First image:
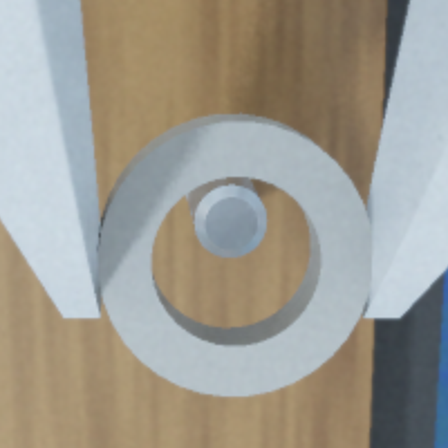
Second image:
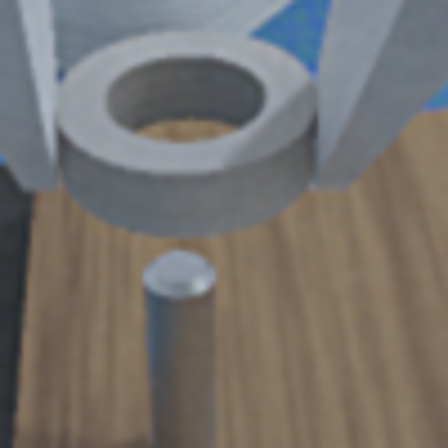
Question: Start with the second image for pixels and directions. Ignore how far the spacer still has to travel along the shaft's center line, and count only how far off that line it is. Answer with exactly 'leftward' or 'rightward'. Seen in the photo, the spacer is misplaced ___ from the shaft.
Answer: rightward

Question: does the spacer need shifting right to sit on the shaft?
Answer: no
